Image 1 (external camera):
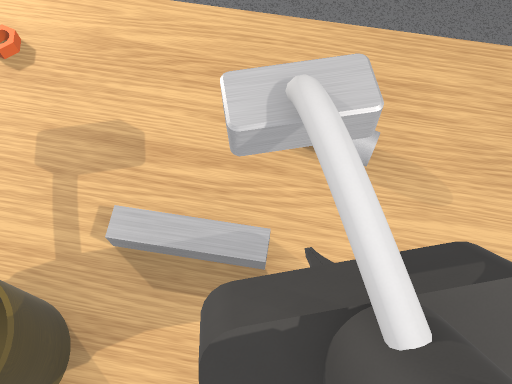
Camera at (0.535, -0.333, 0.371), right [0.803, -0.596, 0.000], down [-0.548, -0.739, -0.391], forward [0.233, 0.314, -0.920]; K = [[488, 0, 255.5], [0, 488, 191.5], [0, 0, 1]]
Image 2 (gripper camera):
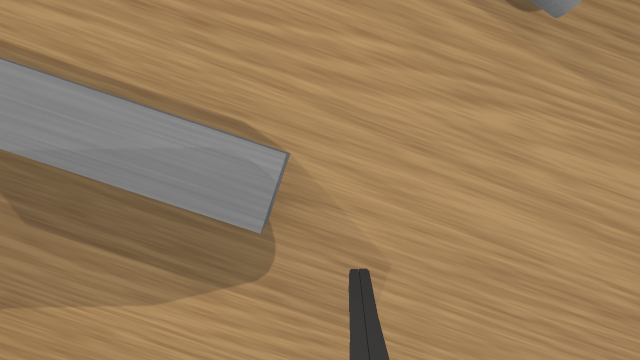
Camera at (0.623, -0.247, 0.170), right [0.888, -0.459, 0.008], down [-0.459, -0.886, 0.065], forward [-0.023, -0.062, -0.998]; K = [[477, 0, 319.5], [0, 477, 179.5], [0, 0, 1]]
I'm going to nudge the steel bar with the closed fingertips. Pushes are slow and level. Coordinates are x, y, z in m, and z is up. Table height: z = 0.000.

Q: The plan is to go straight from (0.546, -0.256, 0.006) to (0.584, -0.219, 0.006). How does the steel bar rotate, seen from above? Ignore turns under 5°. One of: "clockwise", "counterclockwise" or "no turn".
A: counterclockwise
